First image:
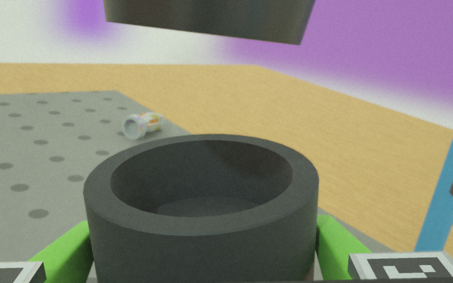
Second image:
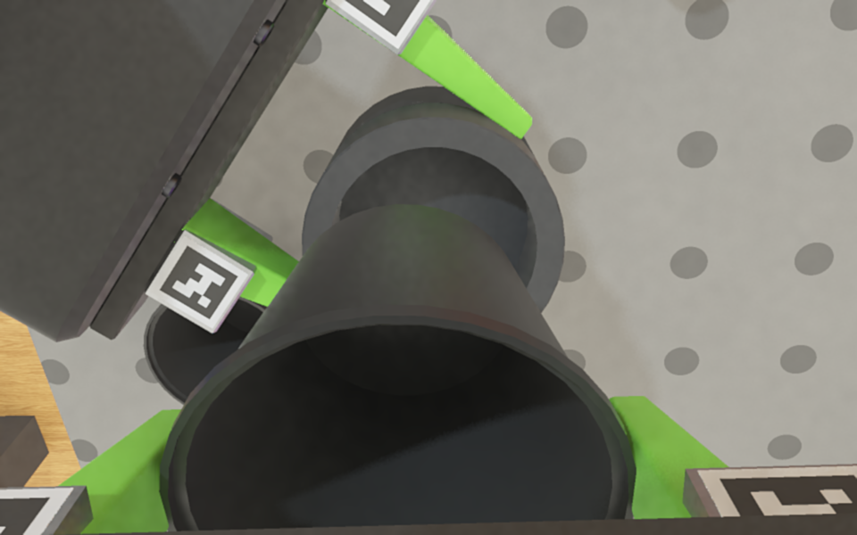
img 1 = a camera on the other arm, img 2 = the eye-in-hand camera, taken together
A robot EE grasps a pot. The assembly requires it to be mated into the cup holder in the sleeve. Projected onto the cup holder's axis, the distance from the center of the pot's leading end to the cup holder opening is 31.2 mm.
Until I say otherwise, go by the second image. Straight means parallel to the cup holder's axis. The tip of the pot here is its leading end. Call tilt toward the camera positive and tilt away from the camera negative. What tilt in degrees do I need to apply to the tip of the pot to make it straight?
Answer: -11°
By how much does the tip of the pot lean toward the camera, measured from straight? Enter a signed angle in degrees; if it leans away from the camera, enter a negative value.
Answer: 11°
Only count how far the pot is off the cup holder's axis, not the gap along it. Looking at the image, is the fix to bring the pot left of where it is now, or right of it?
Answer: The fix is to bring it right.
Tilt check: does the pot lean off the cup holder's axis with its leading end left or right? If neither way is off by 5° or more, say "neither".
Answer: neither
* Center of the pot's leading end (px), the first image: (204,33)
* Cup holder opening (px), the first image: (202,171)
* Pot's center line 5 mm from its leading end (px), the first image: (207,7)
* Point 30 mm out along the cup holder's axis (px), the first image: (195,37)
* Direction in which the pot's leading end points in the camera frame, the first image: [-0.12, 0.96, 0.24]
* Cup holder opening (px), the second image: (433,249)
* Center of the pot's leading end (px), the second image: (405,307)
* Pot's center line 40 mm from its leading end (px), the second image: (400,487)
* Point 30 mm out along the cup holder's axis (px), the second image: (432,307)
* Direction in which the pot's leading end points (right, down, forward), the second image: [-0.01, -0.51, 0.86]
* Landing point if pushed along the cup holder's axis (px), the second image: (411,247)
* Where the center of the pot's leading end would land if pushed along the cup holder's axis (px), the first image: (210,178)
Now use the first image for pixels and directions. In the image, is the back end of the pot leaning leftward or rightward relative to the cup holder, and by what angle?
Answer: Rightward, 9°
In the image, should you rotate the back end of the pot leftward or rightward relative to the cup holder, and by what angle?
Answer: Leftward, 9°
